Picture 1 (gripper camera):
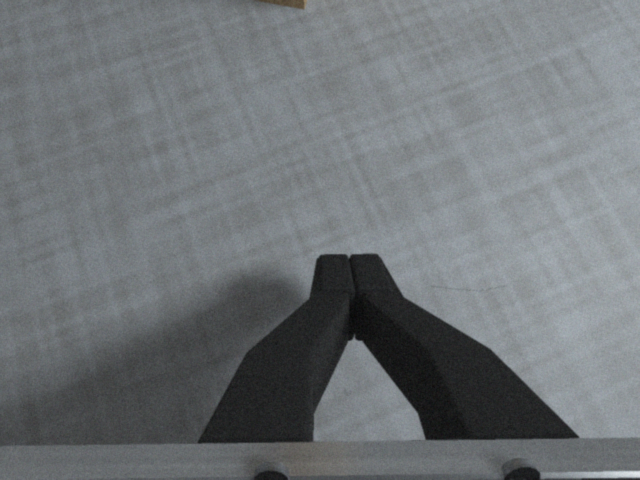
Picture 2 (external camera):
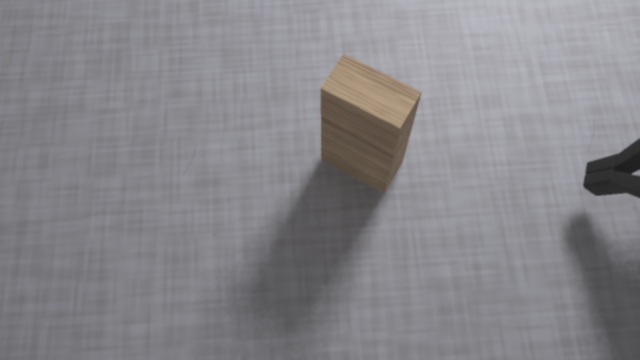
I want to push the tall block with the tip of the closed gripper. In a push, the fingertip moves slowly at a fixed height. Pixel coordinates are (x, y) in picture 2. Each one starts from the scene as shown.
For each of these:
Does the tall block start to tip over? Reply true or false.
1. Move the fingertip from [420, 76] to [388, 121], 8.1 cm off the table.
true
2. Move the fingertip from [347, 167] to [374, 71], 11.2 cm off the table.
true
